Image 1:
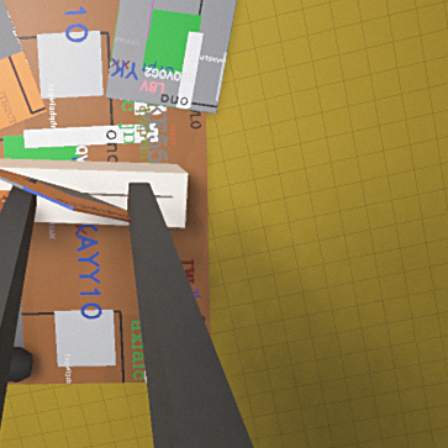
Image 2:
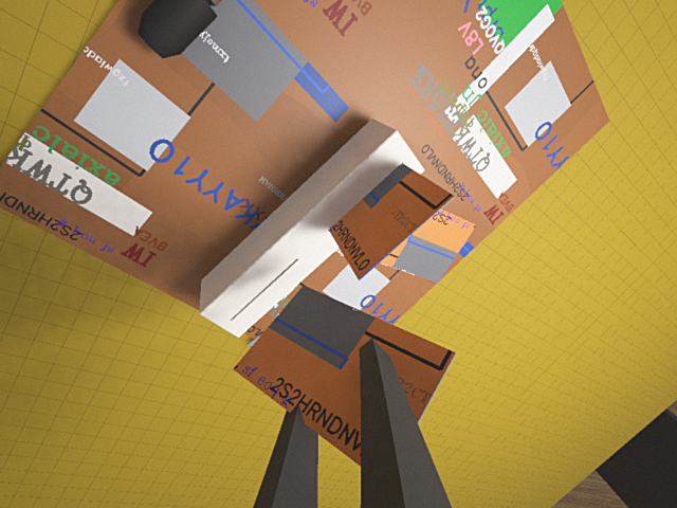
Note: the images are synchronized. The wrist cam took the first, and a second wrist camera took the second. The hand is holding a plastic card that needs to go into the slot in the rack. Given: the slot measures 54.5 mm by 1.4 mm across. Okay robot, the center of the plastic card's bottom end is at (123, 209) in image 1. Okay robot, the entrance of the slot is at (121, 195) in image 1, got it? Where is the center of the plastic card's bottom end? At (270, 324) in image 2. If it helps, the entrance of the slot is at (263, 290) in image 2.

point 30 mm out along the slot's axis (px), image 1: (124, 209)
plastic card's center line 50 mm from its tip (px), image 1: (65, 194)
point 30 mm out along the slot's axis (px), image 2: (269, 323)
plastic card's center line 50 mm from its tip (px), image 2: (347, 369)
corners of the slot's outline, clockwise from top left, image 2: (230, 319), (296, 259), (297, 260), (232, 320)
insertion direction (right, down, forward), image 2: [-0.27, -0.48, 0.84]
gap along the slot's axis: 31.2 mm
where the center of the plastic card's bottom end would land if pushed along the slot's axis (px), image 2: (263, 290)
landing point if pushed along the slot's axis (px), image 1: (121, 195)

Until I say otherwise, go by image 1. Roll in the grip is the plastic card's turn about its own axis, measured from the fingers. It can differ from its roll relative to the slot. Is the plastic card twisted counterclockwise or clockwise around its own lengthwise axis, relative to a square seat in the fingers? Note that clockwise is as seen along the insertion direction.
clockwise

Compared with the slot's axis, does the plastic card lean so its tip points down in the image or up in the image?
down

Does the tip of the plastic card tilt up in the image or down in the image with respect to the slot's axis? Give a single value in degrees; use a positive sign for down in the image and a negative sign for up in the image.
18

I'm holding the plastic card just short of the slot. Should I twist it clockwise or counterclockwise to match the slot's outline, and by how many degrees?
Counterclockwise, 15 degrees.

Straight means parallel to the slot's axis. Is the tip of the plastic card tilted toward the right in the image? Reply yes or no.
yes

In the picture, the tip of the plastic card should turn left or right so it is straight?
left
